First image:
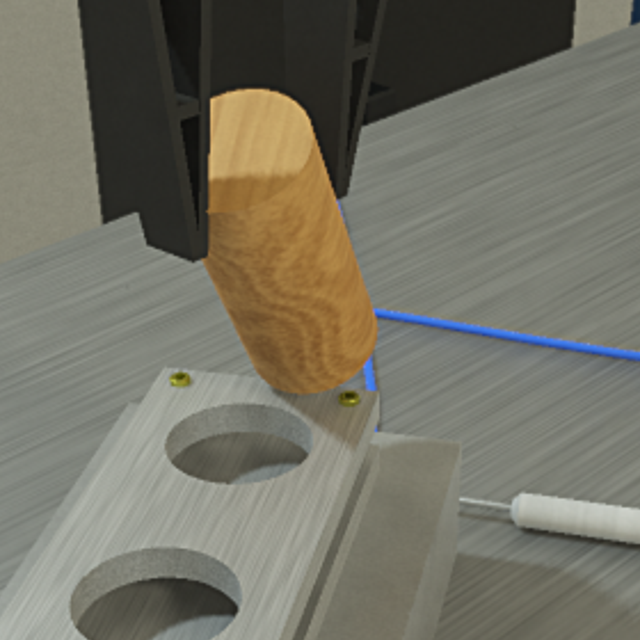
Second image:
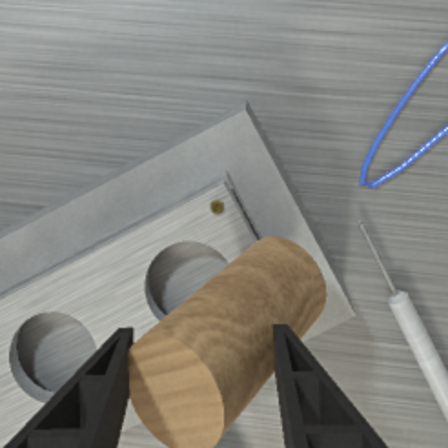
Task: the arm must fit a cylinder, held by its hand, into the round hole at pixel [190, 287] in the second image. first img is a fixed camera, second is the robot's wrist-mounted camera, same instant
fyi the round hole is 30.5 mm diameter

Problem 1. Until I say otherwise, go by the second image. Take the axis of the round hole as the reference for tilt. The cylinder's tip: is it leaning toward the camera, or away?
toward
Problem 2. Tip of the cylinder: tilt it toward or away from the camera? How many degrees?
Away, 11.1°
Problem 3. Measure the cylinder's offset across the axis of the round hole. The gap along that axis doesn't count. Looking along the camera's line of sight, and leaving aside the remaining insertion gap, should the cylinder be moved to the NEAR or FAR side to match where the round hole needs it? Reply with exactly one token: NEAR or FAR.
FAR
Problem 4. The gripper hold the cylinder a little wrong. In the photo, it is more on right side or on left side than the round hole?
Right side
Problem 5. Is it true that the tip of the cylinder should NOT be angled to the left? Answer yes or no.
no
